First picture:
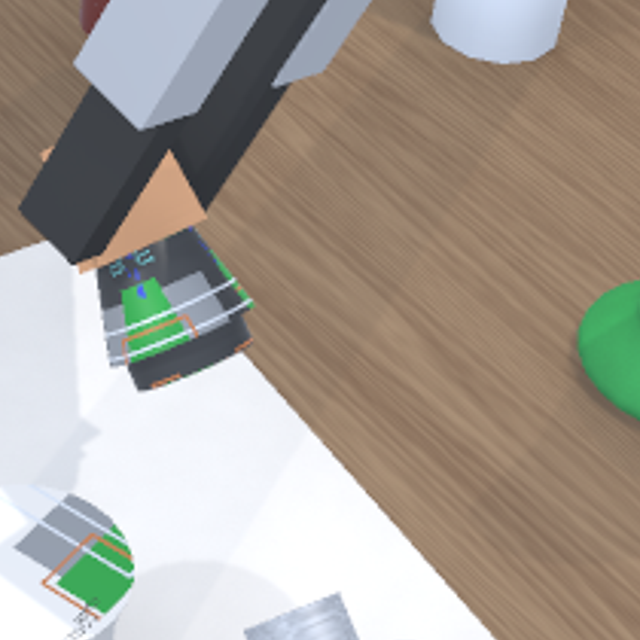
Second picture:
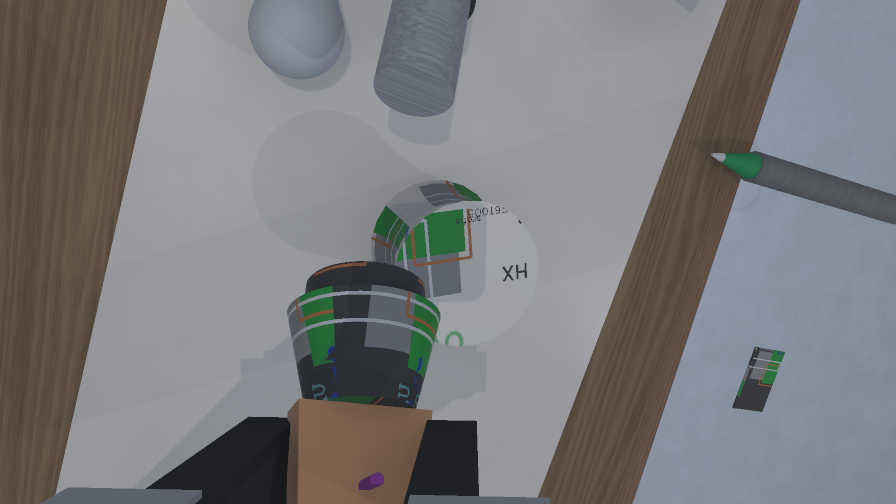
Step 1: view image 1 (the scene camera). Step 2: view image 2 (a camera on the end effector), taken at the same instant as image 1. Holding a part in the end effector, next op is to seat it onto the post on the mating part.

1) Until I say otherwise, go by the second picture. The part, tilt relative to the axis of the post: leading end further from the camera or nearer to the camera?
Further
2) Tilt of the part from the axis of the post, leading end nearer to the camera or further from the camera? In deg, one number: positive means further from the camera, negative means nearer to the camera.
9
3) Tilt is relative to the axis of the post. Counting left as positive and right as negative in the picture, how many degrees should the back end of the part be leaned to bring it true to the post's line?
8°
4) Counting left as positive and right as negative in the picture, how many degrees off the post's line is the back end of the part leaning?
-8°
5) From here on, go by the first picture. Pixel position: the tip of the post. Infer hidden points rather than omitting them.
[291, 611]
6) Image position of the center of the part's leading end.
[195, 366]
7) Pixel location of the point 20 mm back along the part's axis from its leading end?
[164, 294]
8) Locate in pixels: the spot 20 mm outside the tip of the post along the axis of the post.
[260, 536]
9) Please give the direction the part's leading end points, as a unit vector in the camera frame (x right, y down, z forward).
[0.40, 0.91, 0.08]
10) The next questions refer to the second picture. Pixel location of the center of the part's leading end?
[366, 288]
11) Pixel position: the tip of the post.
[413, 92]
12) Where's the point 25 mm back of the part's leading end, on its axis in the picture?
[362, 378]
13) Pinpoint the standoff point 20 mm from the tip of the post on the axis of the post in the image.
[402, 146]
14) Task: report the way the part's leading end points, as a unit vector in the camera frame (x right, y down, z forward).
[-0.03, -0.87, 0.49]
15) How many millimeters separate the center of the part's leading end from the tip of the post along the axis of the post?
65.9 mm
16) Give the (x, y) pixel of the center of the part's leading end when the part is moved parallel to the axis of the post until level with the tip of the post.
[407, 91]
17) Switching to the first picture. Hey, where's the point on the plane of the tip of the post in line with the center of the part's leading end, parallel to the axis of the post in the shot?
[296, 609]
